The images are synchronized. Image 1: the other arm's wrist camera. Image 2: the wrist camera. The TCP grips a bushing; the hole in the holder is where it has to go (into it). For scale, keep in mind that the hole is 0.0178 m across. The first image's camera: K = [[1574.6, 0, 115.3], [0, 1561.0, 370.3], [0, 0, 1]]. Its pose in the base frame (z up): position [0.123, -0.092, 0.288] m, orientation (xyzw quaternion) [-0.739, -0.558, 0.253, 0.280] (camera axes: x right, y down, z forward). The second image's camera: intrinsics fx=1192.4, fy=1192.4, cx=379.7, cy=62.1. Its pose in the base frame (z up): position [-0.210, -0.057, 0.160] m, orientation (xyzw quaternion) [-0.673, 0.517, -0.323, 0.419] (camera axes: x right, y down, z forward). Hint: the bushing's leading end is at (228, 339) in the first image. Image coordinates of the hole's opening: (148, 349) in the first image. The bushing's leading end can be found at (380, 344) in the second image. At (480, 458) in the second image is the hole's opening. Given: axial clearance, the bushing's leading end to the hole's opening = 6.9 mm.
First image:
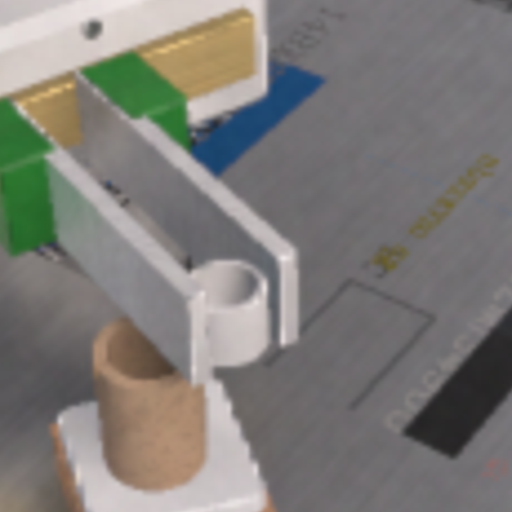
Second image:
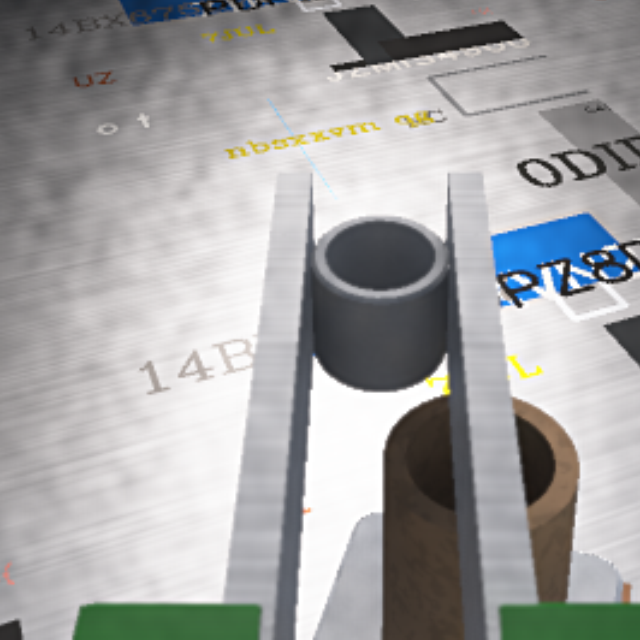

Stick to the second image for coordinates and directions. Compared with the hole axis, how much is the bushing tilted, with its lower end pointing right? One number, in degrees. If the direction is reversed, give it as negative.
0

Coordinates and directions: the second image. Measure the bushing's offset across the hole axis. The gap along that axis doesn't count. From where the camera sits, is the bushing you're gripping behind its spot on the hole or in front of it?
Behind

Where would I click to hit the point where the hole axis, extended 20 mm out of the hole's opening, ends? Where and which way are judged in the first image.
(143, 279)

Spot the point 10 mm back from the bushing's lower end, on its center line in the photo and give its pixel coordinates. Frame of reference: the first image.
(225, 301)

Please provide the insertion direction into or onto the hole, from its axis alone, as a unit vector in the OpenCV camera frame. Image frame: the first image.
[0.06, 0.70, 0.71]

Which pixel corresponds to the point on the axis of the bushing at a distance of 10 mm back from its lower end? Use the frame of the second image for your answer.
(380, 282)

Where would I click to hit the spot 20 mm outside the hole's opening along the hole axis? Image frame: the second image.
(487, 323)

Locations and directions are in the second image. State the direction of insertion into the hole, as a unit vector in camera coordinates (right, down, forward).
[0.00, 0.90, 0.44]

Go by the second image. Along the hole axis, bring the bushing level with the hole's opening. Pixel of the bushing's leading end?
(379, 387)

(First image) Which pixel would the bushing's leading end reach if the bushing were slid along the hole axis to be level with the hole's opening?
(228, 362)
